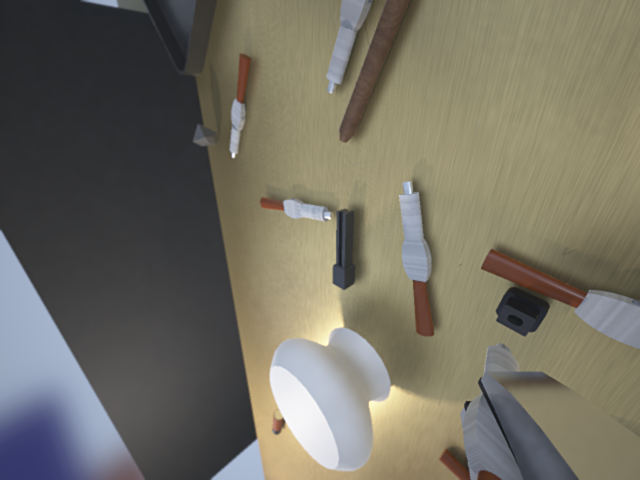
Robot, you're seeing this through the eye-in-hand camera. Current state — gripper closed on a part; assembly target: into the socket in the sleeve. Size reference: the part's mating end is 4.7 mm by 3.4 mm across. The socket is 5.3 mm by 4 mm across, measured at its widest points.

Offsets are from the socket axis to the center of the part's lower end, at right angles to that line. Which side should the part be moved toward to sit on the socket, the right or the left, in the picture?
left
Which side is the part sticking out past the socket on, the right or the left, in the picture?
right
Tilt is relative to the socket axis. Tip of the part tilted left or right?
Left
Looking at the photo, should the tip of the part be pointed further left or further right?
It should be pointed further right.
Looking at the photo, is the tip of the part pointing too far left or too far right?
It's pointing too far left.
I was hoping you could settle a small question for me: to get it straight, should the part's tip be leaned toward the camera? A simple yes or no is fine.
Yes
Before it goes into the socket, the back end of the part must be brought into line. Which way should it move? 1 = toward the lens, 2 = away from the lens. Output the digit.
2
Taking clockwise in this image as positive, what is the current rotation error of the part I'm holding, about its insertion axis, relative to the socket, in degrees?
+18.2°
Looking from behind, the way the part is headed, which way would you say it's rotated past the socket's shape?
Clockwise.
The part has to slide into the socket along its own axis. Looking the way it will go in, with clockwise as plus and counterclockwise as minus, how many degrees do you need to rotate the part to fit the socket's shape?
-18.2°
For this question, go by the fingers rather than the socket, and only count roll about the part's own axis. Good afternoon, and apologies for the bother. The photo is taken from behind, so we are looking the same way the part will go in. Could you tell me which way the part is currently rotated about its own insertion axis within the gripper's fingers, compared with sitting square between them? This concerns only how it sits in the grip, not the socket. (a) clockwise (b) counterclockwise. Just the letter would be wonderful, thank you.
a
